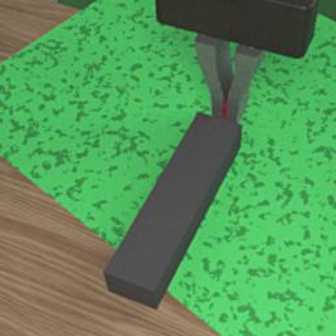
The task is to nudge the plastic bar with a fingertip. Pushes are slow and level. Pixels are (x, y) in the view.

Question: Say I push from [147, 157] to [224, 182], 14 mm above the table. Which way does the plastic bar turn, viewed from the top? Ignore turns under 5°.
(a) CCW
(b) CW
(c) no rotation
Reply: b

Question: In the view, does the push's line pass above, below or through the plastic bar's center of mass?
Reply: Above it

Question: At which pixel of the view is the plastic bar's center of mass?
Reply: [178, 203]

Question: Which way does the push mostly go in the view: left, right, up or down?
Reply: right
